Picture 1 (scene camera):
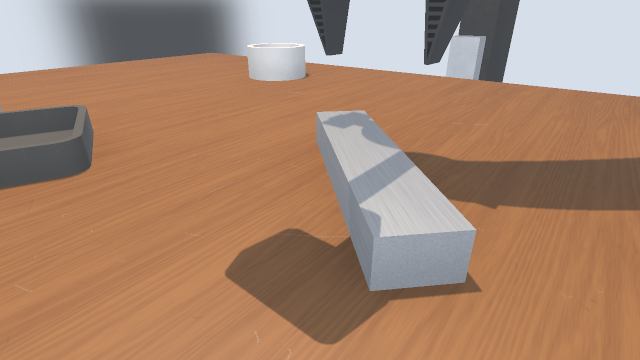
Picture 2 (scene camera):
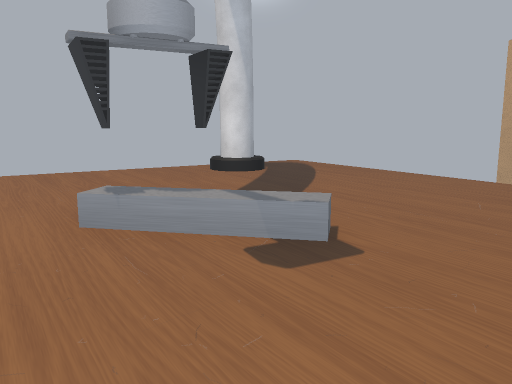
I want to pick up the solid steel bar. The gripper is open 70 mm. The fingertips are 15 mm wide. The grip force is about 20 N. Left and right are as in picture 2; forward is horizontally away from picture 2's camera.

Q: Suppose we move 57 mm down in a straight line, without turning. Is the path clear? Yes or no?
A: No
